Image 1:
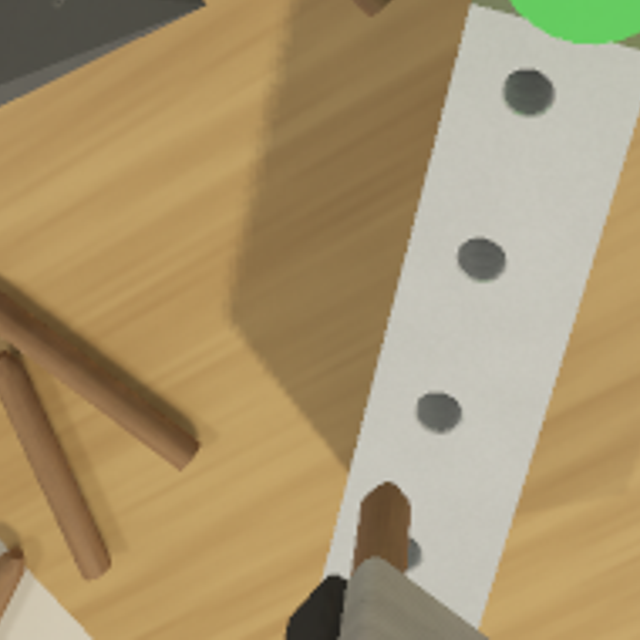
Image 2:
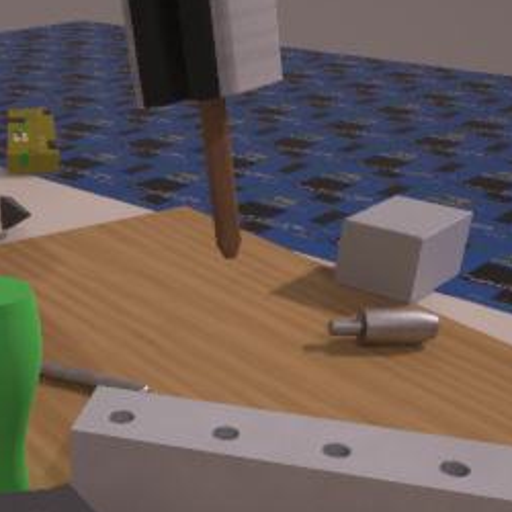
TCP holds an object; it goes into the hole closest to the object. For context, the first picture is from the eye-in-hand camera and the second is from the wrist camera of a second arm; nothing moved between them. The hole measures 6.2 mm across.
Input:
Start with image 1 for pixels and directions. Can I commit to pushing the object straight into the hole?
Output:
No. Swing the object's rear end 5.4° to the left and 12.7° away from the viewer, pivoting on its leading end. Move the object 3.5 mm to the right and 1.9 mm away from the viewer. Then push it straight in.
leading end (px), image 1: (387, 492)
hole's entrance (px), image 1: (481, 260)
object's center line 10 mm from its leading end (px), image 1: (380, 553)
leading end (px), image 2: (230, 257)
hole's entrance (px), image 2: (224, 432)
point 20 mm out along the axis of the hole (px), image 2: (232, 354)
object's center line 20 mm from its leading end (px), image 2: (218, 157)
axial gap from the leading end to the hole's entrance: 43.2 mm
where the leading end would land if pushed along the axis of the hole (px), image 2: (214, 438)
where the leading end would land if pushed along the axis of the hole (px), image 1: (457, 240)

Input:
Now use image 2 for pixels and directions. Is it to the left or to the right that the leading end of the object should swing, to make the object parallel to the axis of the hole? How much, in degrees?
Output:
11.9° left

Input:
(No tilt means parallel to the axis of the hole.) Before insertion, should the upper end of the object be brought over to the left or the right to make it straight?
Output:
right
